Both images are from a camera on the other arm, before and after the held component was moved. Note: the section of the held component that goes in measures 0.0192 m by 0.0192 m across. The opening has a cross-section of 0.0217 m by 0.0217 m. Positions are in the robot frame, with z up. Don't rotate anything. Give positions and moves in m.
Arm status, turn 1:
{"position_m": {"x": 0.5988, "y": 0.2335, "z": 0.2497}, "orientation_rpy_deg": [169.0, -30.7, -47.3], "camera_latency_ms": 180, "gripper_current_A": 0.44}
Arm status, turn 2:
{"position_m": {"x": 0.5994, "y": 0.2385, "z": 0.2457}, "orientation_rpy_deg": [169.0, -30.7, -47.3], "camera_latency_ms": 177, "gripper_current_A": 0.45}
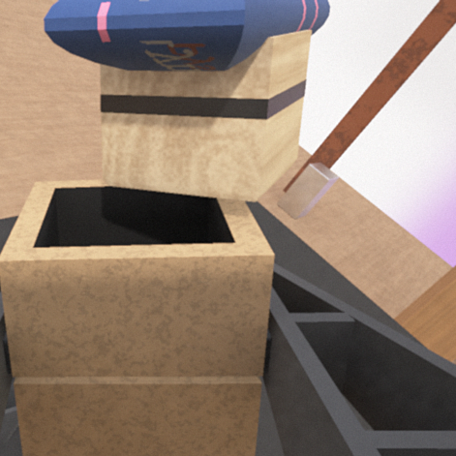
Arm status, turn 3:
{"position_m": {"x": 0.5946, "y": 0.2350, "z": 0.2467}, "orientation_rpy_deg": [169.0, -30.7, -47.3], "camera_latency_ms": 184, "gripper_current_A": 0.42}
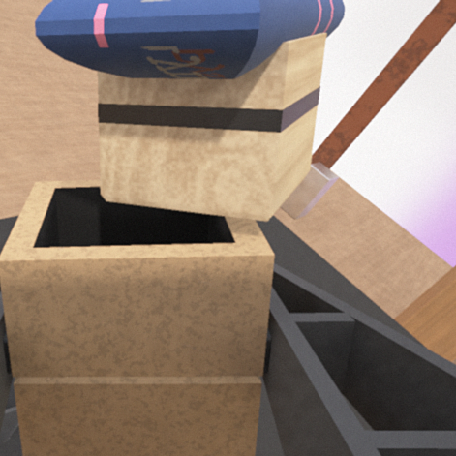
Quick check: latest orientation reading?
[169.0, -30.7, -47.3]
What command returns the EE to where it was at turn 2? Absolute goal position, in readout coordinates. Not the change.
{"x": 0.5994, "y": 0.2385, "z": 0.2457}
